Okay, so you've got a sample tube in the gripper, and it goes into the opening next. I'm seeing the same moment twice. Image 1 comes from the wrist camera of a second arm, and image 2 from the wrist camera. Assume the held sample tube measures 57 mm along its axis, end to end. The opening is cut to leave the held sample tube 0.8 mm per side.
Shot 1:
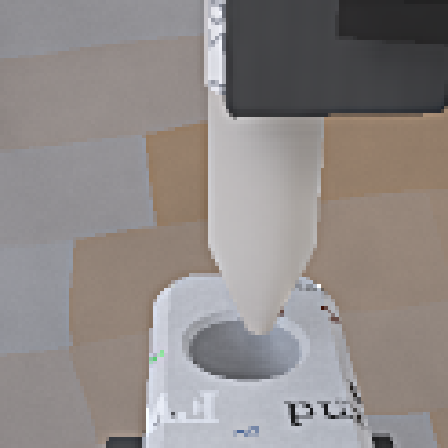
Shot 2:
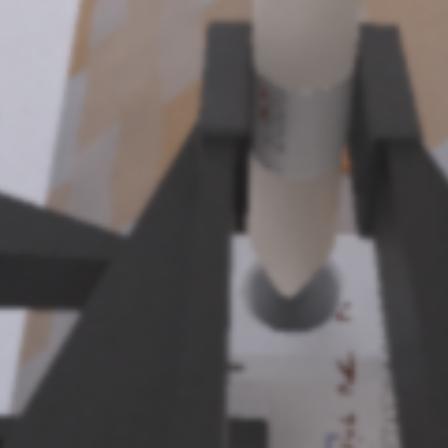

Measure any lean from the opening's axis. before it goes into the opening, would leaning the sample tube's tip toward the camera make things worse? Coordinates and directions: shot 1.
yes
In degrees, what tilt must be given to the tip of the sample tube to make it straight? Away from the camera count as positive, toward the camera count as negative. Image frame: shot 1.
+5°
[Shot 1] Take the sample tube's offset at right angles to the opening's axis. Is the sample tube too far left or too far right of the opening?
right
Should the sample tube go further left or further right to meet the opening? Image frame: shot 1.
left
